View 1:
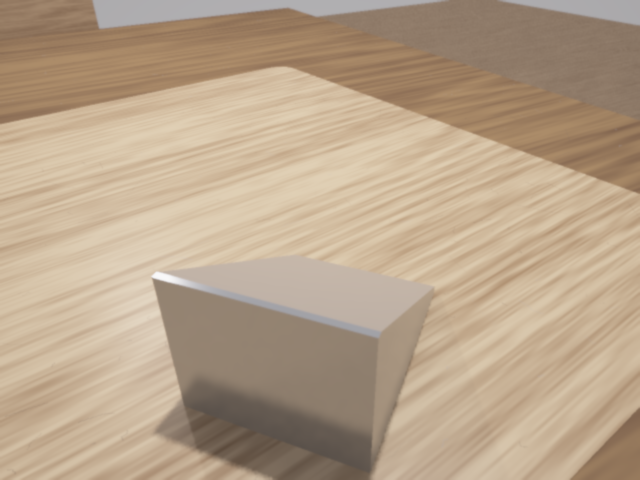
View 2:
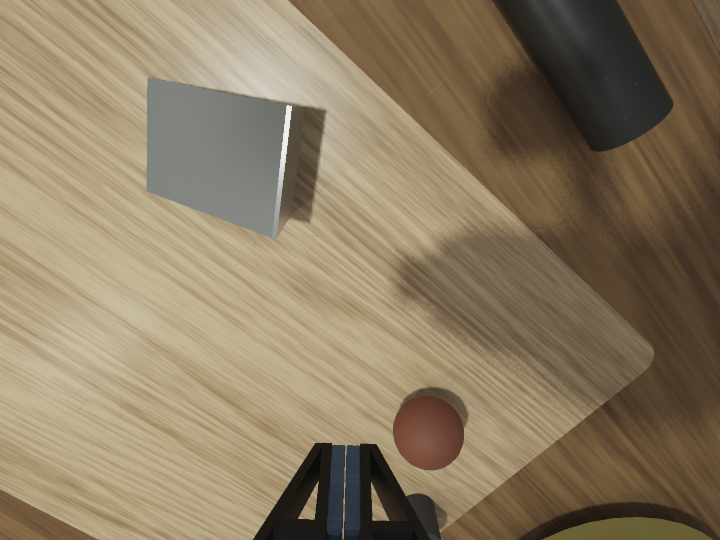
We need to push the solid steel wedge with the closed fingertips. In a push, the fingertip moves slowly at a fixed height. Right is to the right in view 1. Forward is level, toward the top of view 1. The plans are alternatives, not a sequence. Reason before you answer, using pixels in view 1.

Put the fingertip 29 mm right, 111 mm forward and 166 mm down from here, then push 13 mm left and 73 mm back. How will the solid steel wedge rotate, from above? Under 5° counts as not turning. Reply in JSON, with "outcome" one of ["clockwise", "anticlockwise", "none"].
Center of mass: (308, 328)
Path: (265, 240) to (200, 380)
Looking along the push, its line passes 30 mm right of the center of mass.
Pushing on the right turns it counterclockwise.
Answer: {"outcome": "anticlockwise"}

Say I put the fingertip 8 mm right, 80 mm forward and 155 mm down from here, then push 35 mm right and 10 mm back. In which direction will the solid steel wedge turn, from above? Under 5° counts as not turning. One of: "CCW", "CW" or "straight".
Center of mass: (308, 328)
Path: (197, 262) to (297, 278)
Looking along the push, its line passes 22 mm left of the center of mass.
Pushing on the left turns it clockwise.
Answer: CW

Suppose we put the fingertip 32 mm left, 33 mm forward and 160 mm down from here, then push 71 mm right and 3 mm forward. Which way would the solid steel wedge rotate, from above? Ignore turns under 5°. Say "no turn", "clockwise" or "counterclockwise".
Center of mass: (308, 328)
Path: (23, 379) to (276, 368)
Looking along the push, its line passes 10 mm right of the center of mass.
Pushing on the right turns it counterclockwise.
Answer: counterclockwise

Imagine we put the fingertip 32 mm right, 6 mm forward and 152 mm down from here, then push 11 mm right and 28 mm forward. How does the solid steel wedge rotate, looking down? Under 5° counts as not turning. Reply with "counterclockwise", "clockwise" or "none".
Center of mass: (308, 328)
Path: (233, 445) to (290, 354)
The line of the push goes through the center of mass.
That leaves almost no lever to turn it.
Answer: none
